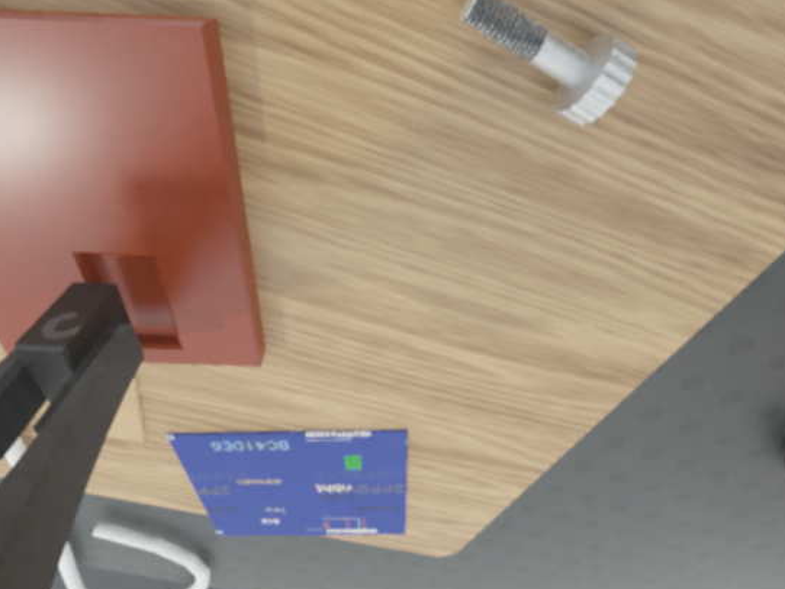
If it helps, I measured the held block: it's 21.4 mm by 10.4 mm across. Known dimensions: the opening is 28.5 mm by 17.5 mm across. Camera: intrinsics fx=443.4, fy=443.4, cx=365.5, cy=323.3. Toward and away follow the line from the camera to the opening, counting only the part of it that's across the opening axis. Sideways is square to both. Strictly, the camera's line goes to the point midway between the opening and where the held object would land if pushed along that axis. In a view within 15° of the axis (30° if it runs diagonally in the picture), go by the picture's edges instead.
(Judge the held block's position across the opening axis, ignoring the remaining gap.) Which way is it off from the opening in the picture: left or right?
Left
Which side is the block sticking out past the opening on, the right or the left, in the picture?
left
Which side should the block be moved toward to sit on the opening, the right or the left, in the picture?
right
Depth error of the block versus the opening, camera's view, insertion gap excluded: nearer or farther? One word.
farther
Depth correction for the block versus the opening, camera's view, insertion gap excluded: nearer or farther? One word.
nearer
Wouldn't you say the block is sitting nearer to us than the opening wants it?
No
